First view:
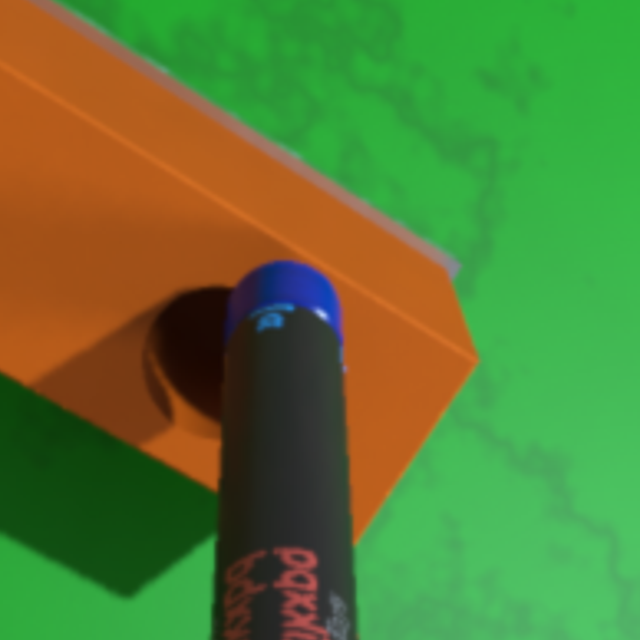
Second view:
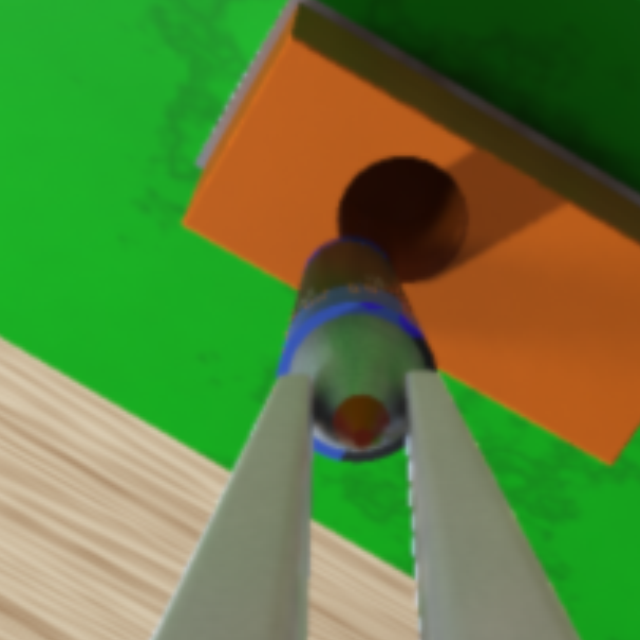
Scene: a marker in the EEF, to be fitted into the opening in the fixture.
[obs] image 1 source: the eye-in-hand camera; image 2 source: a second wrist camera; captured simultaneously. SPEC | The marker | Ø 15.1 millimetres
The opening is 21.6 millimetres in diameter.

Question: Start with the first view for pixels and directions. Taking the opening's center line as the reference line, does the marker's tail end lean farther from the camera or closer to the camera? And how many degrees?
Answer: 12° farther
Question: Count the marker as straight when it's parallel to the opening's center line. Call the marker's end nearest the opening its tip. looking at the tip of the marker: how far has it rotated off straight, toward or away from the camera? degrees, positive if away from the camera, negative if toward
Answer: -12°
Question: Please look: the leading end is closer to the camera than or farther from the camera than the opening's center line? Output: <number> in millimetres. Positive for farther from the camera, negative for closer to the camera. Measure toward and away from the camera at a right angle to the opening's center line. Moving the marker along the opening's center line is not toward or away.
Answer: -9
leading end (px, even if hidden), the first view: (284, 311)
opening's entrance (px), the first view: (219, 365)
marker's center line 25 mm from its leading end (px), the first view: (284, 411)
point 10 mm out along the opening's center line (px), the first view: (217, 388)
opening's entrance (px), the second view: (402, 220)
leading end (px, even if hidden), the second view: (348, 282)
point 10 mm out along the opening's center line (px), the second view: (405, 237)
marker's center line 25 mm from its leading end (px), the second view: (350, 299)
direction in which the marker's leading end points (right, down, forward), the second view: [-0.02, -0.08, 1.00]
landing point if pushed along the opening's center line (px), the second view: (348, 273)
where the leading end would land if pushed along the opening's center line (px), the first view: (283, 300)
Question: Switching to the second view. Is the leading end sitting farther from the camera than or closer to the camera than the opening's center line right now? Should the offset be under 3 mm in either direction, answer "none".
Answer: farther
